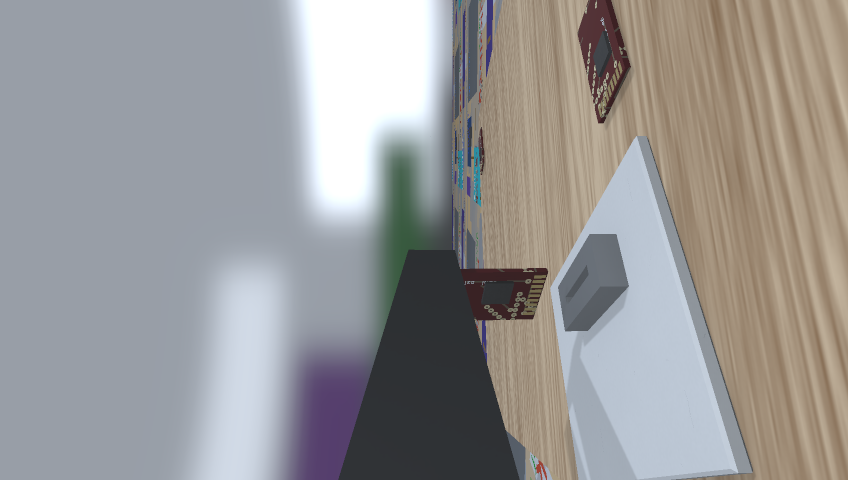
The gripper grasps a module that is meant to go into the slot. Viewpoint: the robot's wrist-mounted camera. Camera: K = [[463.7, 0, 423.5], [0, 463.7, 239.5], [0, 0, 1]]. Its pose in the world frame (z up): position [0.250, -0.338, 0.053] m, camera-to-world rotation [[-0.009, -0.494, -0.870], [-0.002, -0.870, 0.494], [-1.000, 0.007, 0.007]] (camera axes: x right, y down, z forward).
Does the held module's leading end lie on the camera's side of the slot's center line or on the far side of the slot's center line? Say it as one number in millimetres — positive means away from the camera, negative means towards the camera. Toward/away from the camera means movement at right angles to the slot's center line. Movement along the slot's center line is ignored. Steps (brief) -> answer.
Tip at [540, 294], slot at [576, 286]
Gap along the axis ≈ 7.5 mm
Pushed straight in, it lands at [564, 294]
Its miss has a component of 12.2 px away from the camera
Scale that way ≈ 1.03 px/mm
Offset = 12.2 / 1.03 = 11.8 mm
So: +11.8
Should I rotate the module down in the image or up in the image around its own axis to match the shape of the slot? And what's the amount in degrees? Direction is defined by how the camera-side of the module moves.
Down, 22 degrees
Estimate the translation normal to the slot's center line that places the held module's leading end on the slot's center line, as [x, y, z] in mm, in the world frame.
[11.8, -2.6, 0.0]
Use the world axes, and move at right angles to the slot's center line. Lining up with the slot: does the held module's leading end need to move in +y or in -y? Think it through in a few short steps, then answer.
Move down in the image ≈ -2.3 mm, along [-0.39, -0.92, 0.00]
Move away from the camera ≈ -11.9 mm, along [-0.92, 0.39, 0.00]
y: -2.3 × -0.92 + -11.9 × 0.39 = -2.5 mm
So: -y
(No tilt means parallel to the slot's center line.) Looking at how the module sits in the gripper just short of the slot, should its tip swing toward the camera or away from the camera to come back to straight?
Its tip should swing 7° toward the camera.
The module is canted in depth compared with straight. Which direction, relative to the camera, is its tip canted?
Away from the camera
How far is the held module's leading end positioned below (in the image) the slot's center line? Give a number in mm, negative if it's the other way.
+2.3
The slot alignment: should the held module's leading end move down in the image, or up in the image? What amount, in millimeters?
Up, 2.3 mm
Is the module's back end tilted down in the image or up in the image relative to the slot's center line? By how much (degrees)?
0 degrees
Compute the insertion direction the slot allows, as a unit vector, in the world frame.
[0.00, 0.00, -1.00]
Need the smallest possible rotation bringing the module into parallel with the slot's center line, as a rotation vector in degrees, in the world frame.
[-3, -6, 0]
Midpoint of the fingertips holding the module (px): [431, 286]
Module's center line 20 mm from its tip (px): [476, 295]
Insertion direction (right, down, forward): [1.00, -0.01, -0.01]
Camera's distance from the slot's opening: 14.0 cm
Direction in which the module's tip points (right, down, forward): [0.99, 0.00, 0.11]
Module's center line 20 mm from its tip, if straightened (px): [475, 295]
